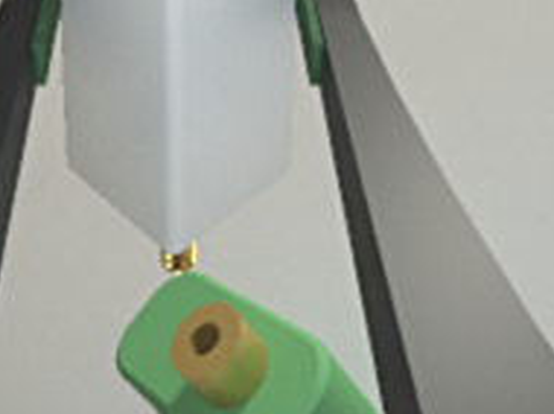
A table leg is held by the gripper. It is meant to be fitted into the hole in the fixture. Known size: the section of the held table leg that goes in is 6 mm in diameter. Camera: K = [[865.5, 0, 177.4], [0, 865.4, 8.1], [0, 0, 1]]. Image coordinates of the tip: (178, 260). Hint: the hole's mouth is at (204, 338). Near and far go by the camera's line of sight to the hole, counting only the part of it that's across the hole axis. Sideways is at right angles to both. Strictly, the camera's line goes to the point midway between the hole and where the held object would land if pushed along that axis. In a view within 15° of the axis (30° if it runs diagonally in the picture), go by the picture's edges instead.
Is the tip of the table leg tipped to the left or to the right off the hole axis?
left

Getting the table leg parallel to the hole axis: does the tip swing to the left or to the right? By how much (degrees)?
right, 25 deg

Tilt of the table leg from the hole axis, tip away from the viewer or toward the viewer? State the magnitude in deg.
away, 20 deg

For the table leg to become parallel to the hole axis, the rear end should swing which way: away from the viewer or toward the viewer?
away

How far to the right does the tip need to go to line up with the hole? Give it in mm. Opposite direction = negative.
-5.4
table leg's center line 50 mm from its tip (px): (178, 13)
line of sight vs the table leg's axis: 40 deg
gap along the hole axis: 19.3 mm
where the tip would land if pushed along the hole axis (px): (235, 325)
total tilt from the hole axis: 32 deg
